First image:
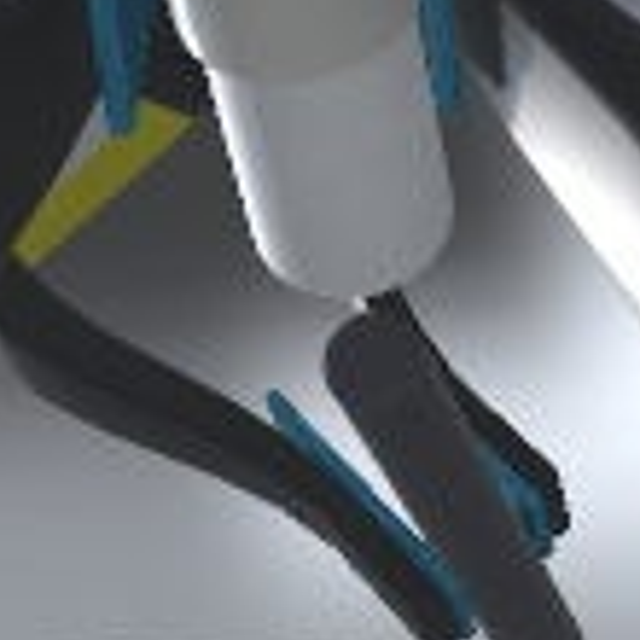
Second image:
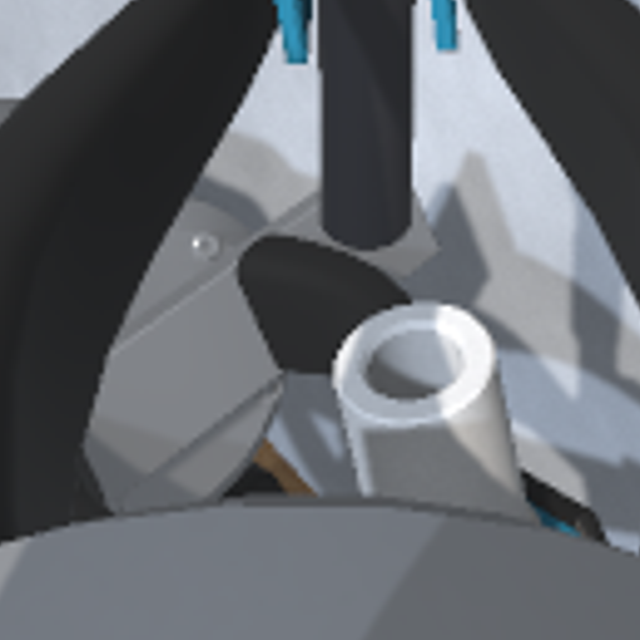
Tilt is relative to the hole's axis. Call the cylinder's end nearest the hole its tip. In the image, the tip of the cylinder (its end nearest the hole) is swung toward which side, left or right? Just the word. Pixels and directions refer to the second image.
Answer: left
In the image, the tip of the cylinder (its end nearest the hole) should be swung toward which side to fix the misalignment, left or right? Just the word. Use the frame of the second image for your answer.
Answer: right
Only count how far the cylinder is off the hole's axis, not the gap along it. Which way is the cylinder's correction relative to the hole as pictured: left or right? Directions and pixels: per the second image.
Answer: Right
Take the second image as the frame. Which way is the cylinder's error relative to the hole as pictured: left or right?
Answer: Left
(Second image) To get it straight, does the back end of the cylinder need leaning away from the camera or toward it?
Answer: Away from the camera
